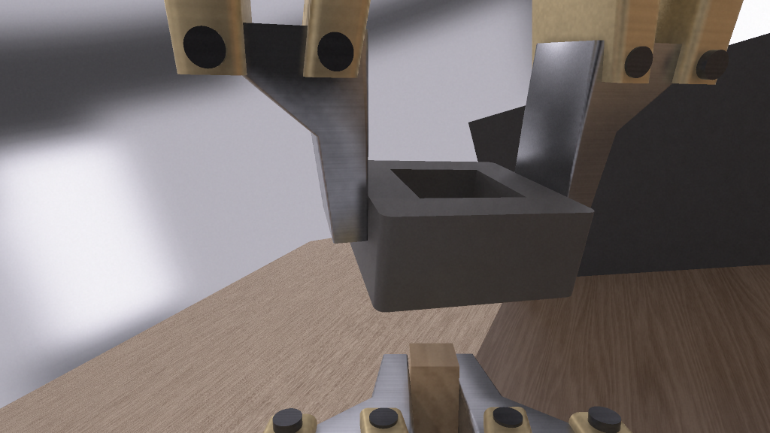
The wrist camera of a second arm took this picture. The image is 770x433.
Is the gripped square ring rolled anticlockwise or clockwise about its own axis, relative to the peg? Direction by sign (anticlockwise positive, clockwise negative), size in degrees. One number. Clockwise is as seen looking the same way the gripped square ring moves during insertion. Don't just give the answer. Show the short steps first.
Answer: Across its leading end, its midline runs from (356, 261) to (520, 253)
Matched to the peg, that would run from (355, 250) to (530, 263)
So it's rolled about 15° anticlockwise
Final answer: 15

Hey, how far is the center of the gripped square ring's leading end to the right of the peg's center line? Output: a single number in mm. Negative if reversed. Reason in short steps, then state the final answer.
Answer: Leading end at (442, 256), peg at (432, 354)
Gap along the axis ≈ 19.0 mm
Pushed straight on, it lands at (441, 343)
Its miss has a component of 8.4 px to the right
Scale that way ≈ 4.89 px/mm
Offset = 8.4 / 4.89 = 1.7 mm
Final answer: 1.7

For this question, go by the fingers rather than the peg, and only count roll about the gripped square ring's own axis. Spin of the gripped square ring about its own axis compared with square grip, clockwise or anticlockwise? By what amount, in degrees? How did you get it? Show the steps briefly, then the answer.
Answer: Across its leading end, its midline runs from (356, 261) to (520, 253)
Square in the fingers, that would run from (356, 261) to (520, 252)
So it's rolled about 0°
Final answer: 0°

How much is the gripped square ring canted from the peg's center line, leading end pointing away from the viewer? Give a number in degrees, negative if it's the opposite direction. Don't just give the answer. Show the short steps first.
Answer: If it were straight, the gripped square ring would be seen about 75° from end-on
It's seen about 65° from end-on
Its back end leans 75 - 65 = 10° toward the viewer, so its leading end points away from the viewer
Final answer: 10

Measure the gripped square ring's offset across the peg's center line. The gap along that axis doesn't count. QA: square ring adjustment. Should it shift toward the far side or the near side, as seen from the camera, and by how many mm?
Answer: Near side, 4.6 mm

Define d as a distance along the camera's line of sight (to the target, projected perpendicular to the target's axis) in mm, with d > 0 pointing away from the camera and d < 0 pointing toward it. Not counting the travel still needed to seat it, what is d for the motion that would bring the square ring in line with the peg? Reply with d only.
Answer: -4.6

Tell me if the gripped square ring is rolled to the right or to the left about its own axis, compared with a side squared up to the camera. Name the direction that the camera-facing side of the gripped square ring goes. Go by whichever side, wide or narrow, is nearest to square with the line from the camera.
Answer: Right

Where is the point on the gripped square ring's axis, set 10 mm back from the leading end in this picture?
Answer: (448, 210)

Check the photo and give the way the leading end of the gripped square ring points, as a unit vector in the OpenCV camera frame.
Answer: [-0.07, 0.93, 0.36]
